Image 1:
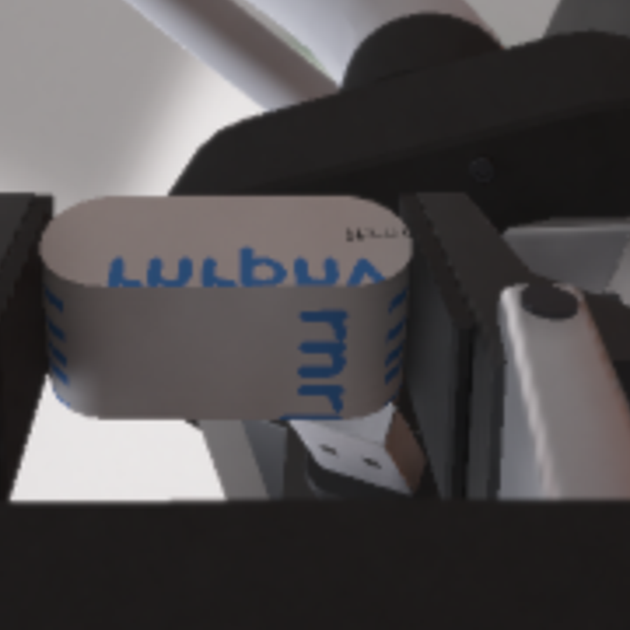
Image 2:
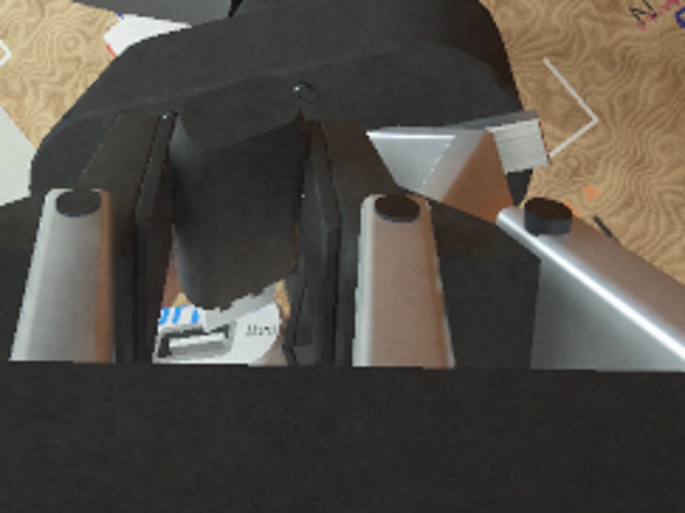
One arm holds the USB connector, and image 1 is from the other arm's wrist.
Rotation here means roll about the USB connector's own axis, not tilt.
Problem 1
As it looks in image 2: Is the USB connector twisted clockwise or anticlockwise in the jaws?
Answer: anticlockwise
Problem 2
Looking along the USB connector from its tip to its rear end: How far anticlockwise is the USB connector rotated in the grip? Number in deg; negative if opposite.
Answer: -25
